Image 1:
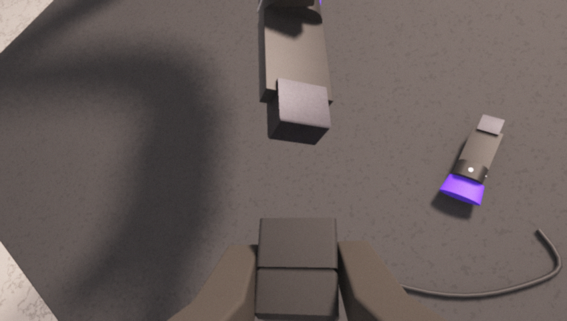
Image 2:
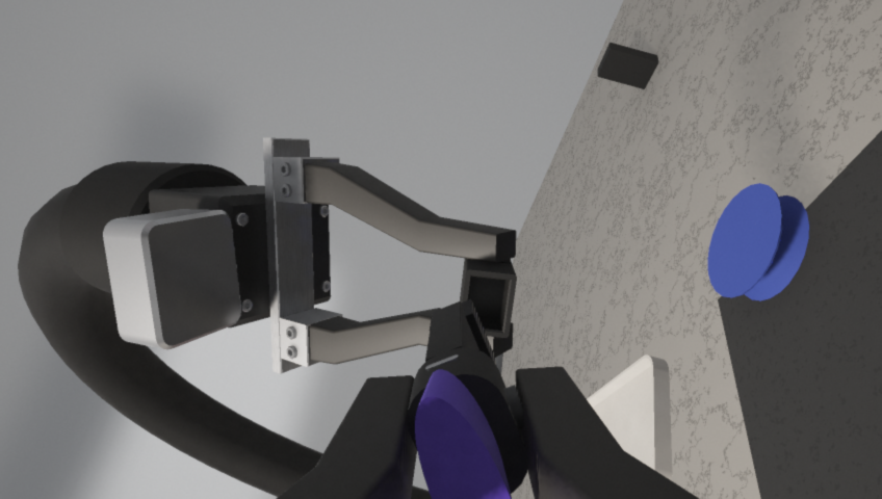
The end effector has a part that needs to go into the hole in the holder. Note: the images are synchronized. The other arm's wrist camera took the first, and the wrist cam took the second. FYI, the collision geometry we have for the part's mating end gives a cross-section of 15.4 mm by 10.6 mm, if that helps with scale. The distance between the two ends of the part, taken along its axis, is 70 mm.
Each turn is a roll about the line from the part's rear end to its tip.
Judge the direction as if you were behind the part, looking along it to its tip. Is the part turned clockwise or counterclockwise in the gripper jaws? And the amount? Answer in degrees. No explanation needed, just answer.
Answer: Counterclockwise, 18 degrees

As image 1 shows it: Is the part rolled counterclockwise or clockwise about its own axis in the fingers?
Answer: Clockwise

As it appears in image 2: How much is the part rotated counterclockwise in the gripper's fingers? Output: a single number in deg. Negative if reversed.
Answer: +18

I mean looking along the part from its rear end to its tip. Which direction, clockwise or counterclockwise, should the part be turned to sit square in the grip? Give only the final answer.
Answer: Clockwise
